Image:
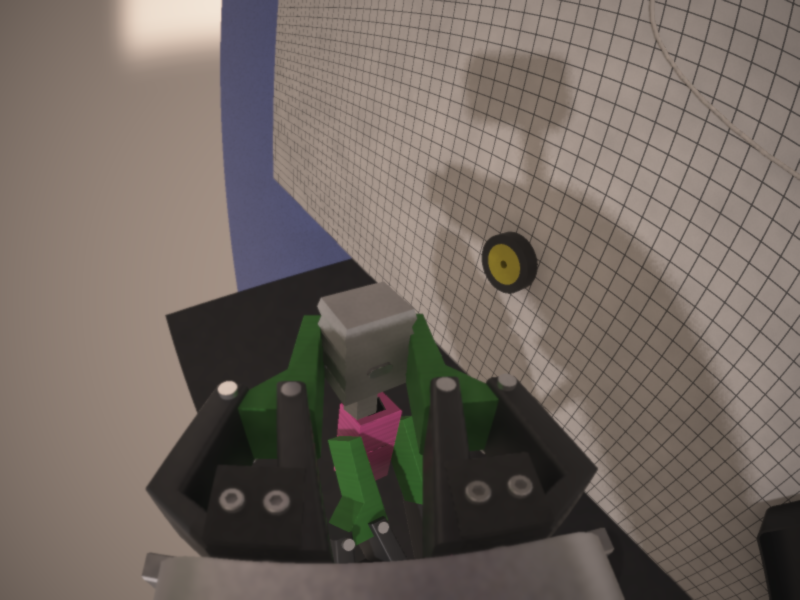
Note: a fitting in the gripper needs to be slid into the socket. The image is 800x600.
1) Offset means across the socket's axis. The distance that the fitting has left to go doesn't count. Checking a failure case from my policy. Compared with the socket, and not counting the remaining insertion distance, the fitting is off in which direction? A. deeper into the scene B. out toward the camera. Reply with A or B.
B
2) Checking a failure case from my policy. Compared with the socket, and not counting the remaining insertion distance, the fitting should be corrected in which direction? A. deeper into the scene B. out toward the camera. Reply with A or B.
A
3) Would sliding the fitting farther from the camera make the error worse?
No
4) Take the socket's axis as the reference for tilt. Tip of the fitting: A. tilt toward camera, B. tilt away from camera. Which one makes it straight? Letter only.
A
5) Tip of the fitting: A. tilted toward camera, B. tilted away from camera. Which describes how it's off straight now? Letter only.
B
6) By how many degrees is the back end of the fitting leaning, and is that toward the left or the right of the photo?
4°, toward the left.
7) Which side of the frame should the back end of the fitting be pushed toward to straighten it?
Right
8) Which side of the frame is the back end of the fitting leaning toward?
Left
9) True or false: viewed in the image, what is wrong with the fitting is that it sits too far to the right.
False
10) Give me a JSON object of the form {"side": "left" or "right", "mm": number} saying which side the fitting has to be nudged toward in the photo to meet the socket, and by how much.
{"side": "right", "mm": 3}
